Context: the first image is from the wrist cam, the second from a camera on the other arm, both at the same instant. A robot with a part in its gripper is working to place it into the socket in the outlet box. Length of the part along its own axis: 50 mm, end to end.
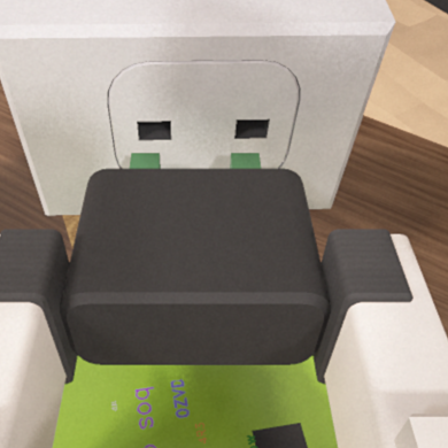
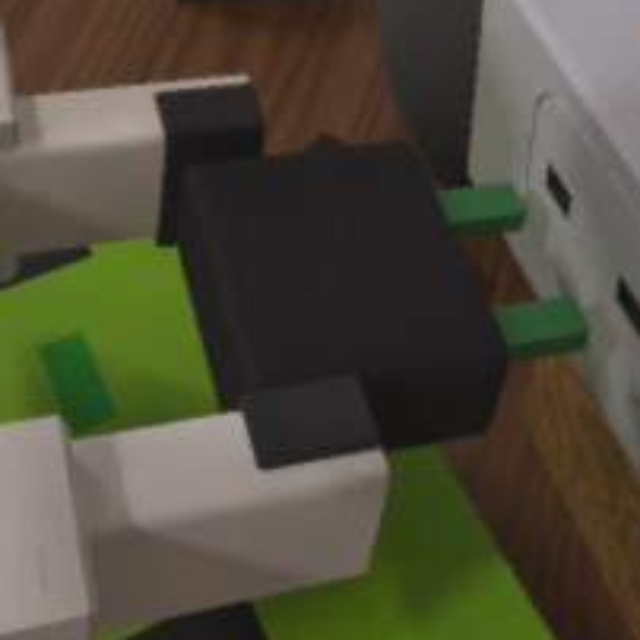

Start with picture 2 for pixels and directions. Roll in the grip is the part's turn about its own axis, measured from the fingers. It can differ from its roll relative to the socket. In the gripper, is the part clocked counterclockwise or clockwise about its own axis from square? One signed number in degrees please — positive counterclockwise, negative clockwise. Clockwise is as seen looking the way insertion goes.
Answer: 0
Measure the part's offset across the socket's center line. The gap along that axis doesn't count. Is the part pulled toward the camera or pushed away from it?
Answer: pushed
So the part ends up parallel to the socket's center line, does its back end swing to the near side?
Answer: no
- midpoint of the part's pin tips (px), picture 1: (195, 159)
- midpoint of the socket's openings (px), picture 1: (203, 130)
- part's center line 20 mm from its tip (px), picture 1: (195, 216)
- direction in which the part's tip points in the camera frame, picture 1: [0.00, -0.77, 0.64]
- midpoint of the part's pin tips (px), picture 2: (548, 261)
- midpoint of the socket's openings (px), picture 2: (593, 246)
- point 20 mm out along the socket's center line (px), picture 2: (464, 284)
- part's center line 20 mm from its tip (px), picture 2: (419, 281)
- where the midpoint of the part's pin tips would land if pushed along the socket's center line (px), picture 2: (583, 250)
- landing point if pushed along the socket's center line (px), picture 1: (194, 142)
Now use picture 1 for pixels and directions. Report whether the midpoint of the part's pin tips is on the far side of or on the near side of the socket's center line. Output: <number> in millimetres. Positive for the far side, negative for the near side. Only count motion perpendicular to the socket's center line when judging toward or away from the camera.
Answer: +3.1
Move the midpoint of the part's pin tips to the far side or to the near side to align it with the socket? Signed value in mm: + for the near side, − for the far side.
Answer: +3.1
